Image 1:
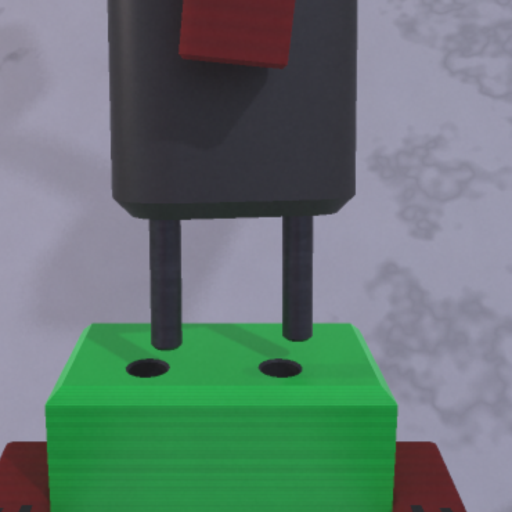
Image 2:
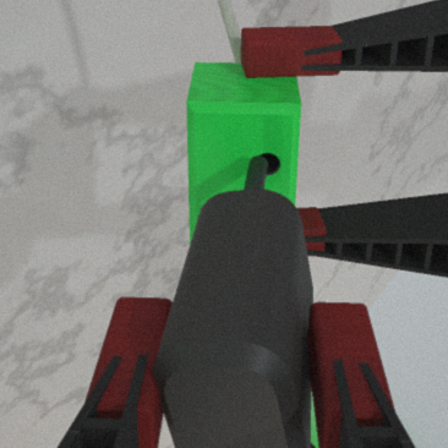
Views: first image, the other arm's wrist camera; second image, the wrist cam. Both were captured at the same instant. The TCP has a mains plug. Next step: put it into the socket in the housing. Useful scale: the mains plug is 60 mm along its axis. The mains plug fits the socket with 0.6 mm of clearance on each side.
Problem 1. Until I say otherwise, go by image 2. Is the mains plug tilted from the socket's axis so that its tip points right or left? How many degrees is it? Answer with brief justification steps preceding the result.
Tip at (265, 197)
50 mm back along its center line: (239, 376)
If it were straight, that would be at (272, 377)
The difference has a component of 32.7 px left
At about 6.2 px/mm, that's 32.7 / 6.2 = 5.3 mm
Its back end leans asin(5.3 / 50) = 6° that way, so its tip points right
Answer: 6° right
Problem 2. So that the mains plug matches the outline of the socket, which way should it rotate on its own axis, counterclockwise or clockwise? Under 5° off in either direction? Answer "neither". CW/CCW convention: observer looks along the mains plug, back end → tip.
clockwise
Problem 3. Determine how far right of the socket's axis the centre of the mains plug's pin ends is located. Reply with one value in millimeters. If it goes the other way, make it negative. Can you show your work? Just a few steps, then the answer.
Tip at (265, 197), socket at (266, 197)
Gap along the axis ≈ 3.7 mm
Pushed straight in, it lands at (265, 188)
Its miss has a component of 0.6 px left
Scale that way ≈ 4.14 px/mm
Offset = 0.6 / 4.14 = 0.1 mm
Answer: -0.1
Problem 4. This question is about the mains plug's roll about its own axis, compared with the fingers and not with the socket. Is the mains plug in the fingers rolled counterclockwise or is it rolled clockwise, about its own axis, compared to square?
counterclockwise
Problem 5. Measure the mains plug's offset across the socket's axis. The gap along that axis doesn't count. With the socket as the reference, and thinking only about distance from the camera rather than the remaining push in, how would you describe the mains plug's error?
Closer to the camera than the target
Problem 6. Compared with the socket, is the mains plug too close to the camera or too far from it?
Too close
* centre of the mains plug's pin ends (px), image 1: (233, 342)
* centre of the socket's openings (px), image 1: (214, 367)
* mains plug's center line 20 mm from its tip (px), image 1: (232, 203)
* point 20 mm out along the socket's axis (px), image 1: (213, 232)
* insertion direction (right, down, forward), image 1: [0.00, 0.98, 0.21]
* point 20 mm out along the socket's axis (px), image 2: (268, 252)
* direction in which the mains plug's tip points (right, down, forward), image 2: [0.13, -0.41, 0.90]
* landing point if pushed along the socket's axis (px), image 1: (233, 366)
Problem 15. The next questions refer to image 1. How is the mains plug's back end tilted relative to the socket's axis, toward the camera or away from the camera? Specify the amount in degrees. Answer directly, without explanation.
6° away
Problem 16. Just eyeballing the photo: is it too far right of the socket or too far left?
It's too far right.
